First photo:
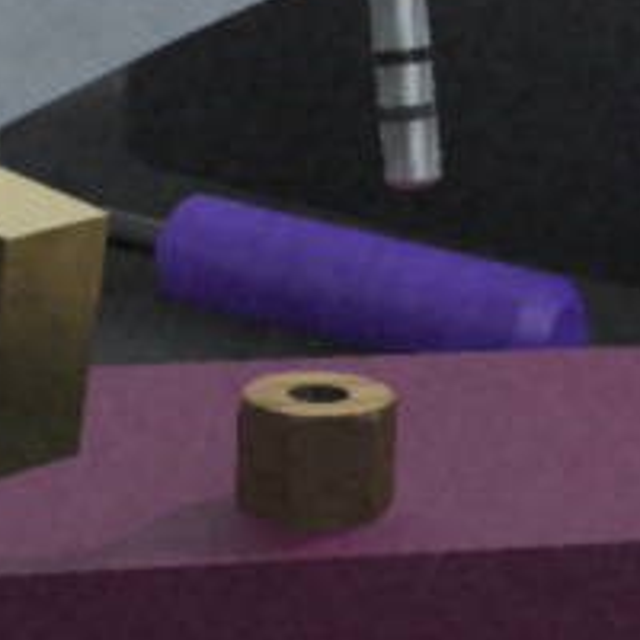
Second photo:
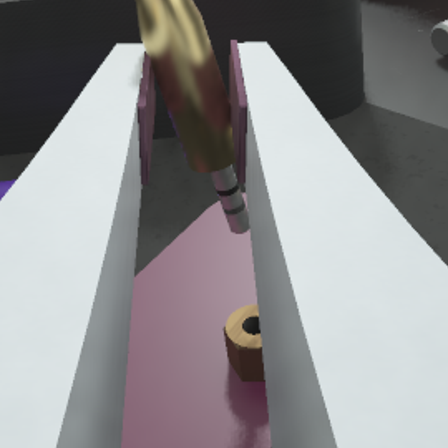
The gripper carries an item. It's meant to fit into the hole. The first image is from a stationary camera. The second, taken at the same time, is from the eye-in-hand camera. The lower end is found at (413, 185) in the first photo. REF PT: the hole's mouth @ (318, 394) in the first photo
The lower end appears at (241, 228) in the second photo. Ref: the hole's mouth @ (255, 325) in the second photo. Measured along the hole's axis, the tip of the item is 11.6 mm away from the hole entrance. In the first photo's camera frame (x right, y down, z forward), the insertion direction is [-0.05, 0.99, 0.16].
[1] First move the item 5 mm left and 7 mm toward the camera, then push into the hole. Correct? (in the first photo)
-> Not yet. Swing the item's top 7° right and 6° toward the camera, pivoting on its lower end. Then make that move, and slide it straight in.
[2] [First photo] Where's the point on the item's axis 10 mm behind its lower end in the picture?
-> (399, 25)
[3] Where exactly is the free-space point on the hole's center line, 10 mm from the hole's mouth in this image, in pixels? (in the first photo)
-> (324, 234)
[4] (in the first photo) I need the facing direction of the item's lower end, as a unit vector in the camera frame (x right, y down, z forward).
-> [0.09, 0.99, 0.06]
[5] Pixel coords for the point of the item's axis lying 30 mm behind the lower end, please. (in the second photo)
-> (183, 60)
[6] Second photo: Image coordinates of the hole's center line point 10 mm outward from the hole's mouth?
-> (248, 273)
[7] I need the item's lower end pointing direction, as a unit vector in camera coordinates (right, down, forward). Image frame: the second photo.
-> [0.30, 0.86, 0.41]
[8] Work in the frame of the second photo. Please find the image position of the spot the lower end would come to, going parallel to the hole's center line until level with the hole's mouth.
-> (249, 286)
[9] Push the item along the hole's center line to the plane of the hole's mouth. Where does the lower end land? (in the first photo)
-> (406, 364)
